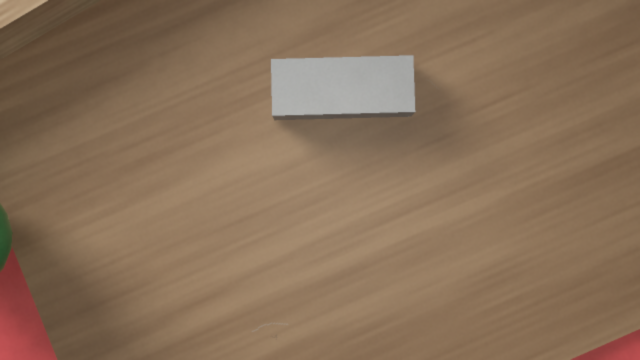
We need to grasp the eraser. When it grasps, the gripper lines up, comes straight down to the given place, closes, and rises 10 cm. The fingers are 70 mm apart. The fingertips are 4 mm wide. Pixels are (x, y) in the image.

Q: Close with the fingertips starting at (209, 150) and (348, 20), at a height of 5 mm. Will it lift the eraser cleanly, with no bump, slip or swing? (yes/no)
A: no
